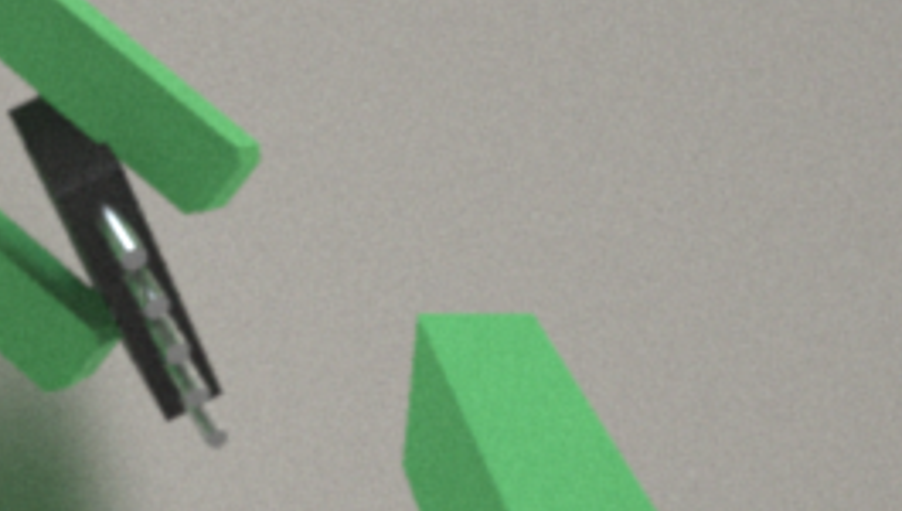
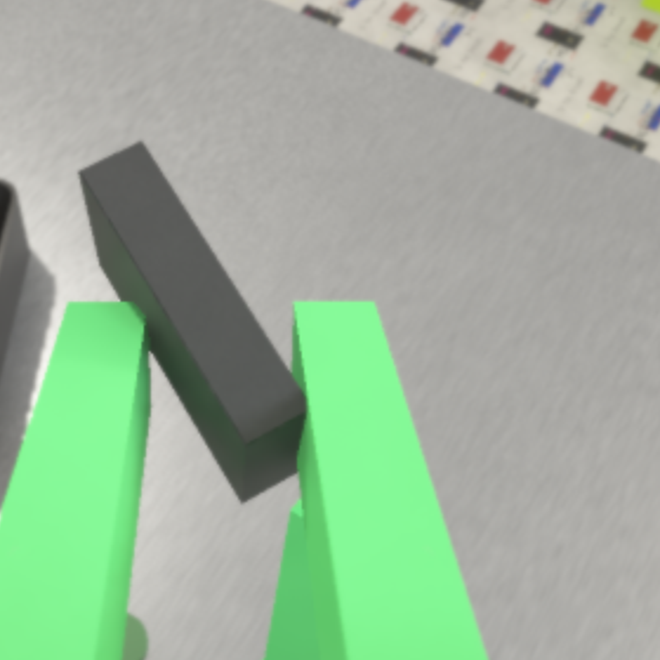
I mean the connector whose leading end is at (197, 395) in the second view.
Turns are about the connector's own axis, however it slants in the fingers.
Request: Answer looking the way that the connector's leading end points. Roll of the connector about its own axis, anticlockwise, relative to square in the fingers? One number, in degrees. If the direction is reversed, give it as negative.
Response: 30
